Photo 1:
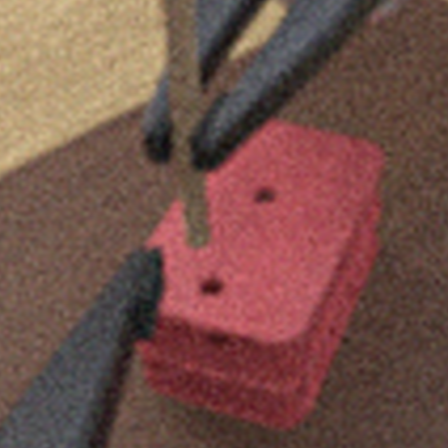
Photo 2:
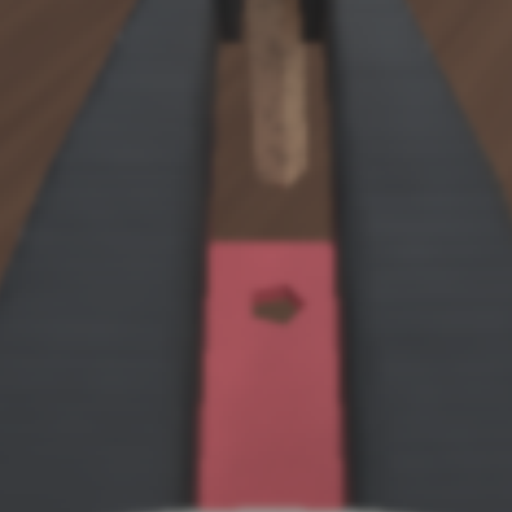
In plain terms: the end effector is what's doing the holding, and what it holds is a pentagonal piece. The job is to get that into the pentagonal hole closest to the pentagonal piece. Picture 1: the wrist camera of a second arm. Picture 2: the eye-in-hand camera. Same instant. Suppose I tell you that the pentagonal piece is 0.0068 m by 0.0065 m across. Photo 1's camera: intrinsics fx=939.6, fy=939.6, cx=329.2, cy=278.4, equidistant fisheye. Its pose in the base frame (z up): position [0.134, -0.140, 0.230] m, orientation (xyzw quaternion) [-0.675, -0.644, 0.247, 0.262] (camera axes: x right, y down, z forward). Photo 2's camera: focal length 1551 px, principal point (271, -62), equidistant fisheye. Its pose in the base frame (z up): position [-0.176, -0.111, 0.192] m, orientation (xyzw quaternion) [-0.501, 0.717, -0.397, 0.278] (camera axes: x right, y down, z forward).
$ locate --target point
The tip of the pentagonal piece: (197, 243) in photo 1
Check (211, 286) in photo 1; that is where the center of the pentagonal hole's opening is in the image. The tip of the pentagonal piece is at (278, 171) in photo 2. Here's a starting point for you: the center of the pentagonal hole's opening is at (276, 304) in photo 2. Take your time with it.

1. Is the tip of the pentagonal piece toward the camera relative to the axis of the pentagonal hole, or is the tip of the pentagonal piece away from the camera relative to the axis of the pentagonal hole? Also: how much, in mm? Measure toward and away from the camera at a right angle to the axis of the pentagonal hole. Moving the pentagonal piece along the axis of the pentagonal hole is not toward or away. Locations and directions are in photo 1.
Toward, 3.3 mm
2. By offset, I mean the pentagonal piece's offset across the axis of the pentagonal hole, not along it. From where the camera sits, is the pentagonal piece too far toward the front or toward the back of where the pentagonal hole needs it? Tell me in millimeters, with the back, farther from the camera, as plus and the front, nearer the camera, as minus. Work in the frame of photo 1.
-3.3 mm
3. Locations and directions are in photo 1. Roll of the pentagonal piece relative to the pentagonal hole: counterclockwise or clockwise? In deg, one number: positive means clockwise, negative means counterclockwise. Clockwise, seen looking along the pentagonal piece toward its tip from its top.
-1
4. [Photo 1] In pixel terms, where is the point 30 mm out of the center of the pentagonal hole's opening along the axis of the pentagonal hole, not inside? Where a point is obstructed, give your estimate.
(201, 205)
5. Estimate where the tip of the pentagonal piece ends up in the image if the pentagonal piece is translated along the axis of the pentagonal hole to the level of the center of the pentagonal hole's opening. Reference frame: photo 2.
(278, 284)
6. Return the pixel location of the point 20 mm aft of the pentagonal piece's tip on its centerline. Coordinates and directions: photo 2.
(274, 45)
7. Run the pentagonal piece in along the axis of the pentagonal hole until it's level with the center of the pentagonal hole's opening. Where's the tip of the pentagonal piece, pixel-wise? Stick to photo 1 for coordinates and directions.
(205, 296)
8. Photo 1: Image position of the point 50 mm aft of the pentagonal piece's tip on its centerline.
(183, 83)
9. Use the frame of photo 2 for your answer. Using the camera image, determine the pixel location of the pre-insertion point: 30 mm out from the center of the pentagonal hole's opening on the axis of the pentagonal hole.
(276, 134)
